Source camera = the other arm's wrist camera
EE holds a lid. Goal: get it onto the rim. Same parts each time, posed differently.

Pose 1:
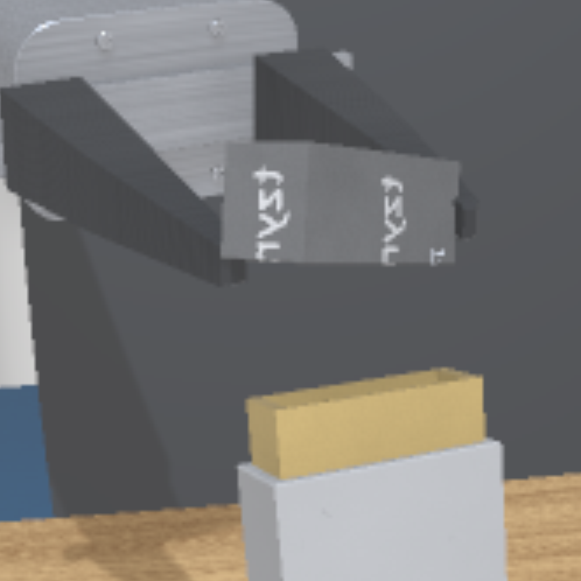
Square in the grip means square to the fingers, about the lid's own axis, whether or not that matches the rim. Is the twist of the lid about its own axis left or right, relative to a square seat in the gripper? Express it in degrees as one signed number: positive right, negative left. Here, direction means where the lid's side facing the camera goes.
25.0
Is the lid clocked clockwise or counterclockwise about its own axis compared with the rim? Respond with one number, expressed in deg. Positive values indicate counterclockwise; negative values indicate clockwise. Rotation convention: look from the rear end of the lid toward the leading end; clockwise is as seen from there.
26.8
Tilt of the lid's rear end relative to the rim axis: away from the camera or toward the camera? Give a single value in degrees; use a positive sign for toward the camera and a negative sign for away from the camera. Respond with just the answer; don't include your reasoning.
-3.0

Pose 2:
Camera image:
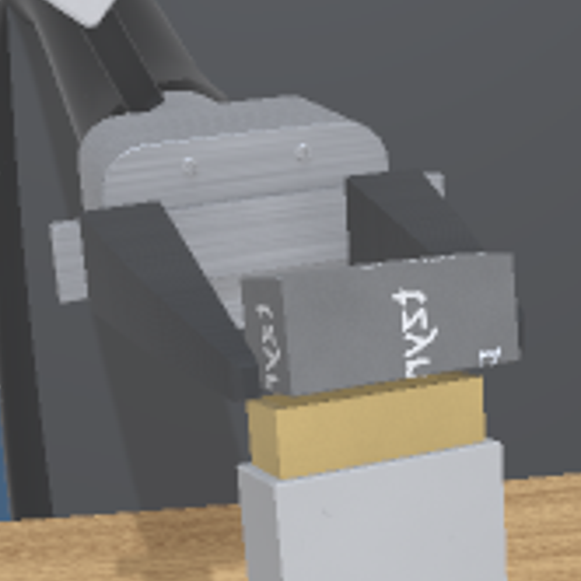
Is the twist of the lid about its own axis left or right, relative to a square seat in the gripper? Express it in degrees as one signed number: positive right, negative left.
9.8
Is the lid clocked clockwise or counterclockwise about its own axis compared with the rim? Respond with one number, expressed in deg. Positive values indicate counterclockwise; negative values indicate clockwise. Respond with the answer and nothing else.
0.9
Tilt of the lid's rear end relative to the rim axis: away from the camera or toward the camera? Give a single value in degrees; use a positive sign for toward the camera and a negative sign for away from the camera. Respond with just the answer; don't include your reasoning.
-2.3

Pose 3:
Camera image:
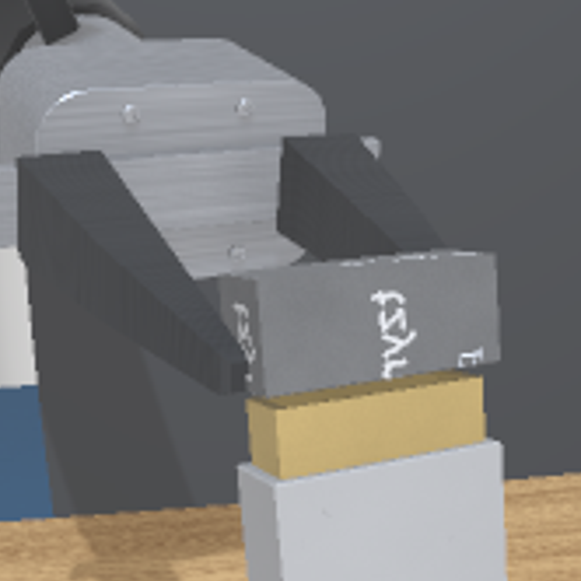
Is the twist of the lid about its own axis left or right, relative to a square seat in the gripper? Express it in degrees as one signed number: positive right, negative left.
0.0
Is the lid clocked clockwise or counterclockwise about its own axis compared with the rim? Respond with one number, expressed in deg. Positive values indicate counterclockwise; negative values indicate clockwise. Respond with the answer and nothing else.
0.0
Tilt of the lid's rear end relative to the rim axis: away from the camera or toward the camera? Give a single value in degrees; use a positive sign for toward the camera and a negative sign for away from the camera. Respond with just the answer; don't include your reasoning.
0.0

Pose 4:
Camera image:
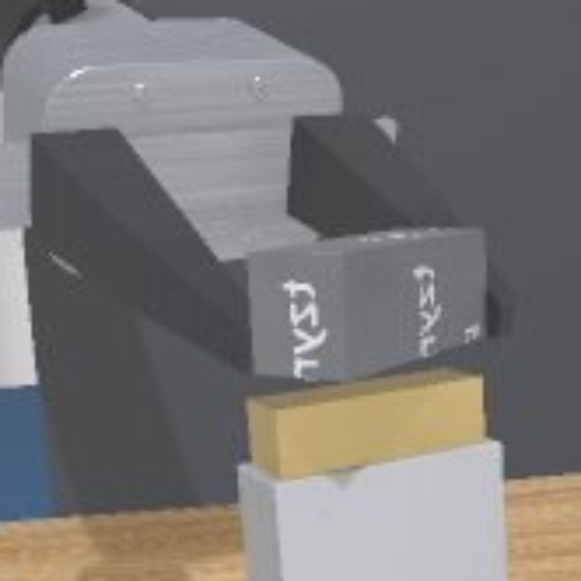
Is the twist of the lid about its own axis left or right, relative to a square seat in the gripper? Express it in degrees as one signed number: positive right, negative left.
29.8
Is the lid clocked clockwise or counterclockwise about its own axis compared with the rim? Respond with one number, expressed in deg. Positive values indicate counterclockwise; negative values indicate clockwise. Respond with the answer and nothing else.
29.8
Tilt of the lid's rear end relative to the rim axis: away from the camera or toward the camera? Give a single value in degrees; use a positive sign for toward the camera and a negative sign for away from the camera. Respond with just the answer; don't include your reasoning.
0.5
